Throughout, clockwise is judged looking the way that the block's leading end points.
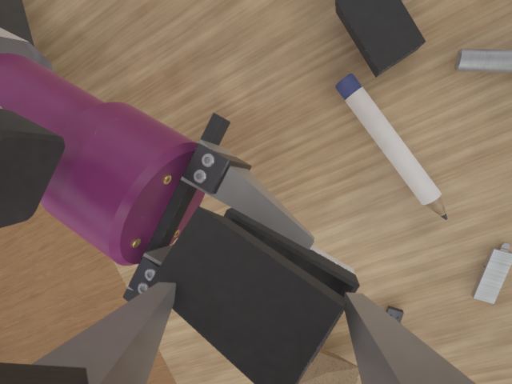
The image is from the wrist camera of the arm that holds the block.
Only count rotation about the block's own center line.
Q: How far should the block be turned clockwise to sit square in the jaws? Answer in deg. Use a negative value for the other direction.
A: -31
